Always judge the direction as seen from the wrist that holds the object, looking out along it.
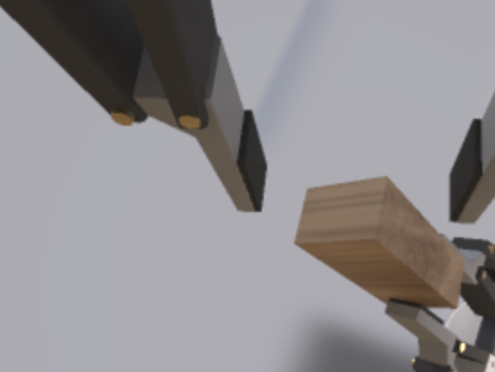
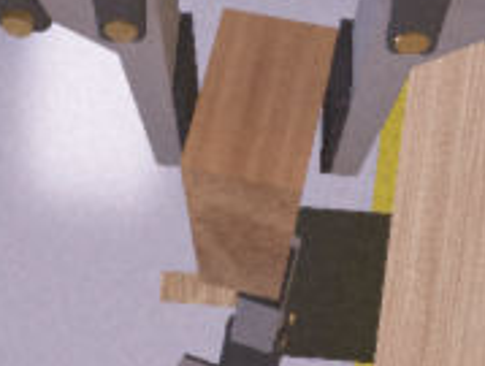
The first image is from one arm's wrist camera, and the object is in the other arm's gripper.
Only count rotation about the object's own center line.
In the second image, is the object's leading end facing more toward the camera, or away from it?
Away
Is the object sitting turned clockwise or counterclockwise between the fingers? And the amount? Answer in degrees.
Clockwise, 9.3 degrees
